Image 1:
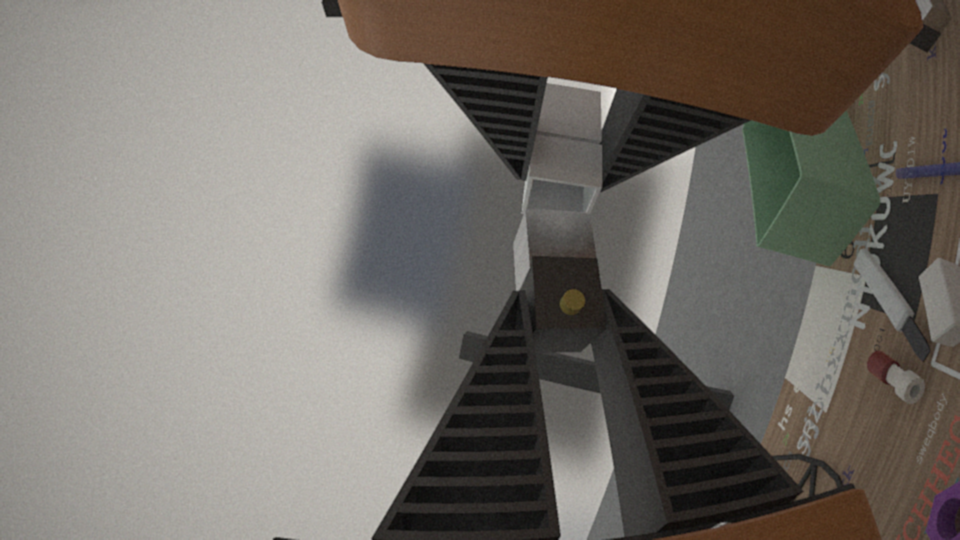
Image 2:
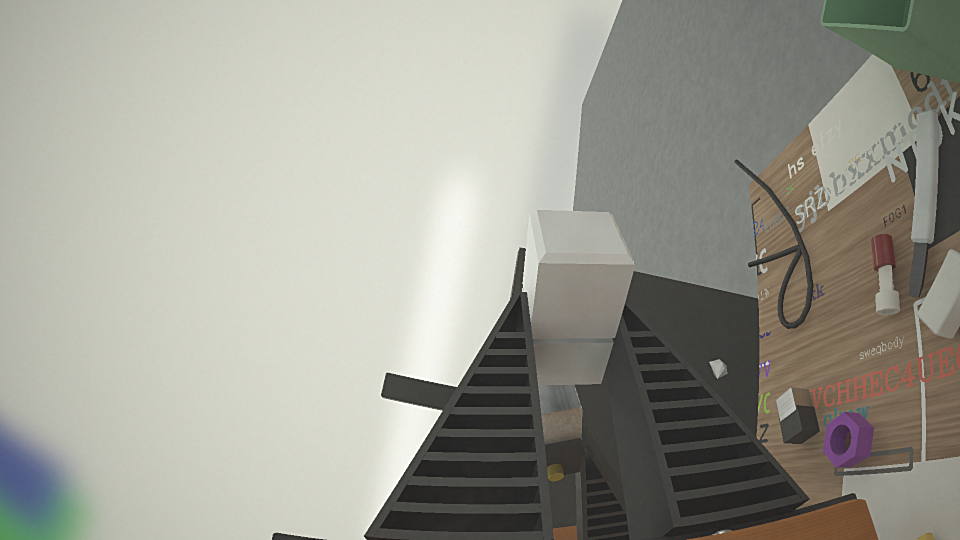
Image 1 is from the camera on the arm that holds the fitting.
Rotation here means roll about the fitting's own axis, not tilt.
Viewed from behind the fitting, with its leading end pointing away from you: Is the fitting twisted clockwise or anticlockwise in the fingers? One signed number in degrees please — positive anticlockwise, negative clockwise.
-5
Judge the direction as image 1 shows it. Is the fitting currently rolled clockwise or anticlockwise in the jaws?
Clockwise
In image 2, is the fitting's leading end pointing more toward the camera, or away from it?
Toward
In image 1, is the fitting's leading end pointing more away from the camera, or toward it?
Away
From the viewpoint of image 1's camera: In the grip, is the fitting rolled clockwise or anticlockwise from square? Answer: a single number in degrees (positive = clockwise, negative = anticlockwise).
5
